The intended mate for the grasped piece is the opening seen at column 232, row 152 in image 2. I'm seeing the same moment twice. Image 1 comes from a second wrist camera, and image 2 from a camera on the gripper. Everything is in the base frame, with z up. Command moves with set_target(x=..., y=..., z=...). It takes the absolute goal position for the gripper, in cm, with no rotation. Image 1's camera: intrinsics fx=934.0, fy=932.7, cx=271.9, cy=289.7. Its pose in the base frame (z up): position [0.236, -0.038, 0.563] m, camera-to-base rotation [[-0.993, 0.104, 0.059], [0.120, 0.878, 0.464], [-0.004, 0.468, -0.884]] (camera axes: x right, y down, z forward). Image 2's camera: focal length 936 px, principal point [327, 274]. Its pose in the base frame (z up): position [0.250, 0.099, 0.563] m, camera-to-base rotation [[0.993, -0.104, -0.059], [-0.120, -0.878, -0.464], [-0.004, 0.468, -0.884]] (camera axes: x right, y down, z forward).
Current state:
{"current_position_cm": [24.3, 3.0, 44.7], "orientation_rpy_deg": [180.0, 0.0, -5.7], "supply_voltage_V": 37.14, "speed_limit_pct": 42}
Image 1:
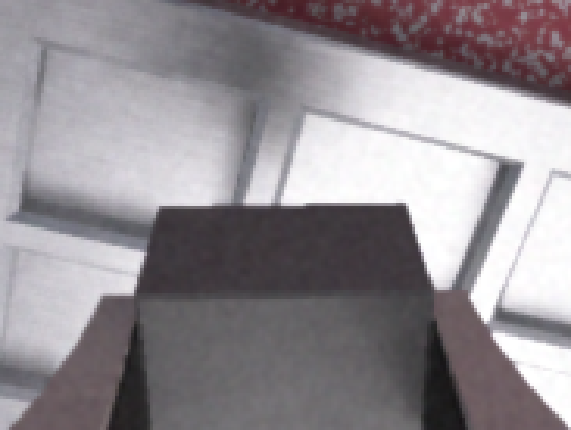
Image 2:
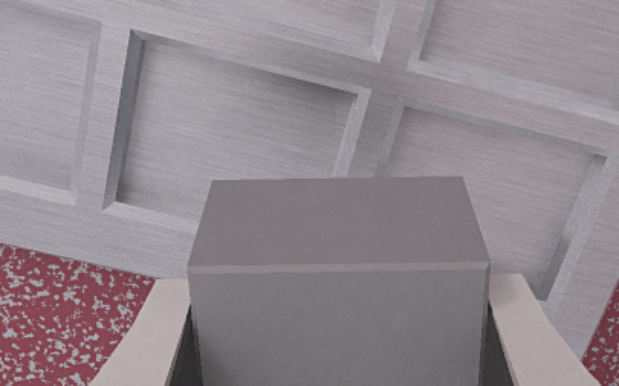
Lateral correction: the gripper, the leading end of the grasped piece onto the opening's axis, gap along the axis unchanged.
set_target(x=22.3, y=3.7, z=44.7)
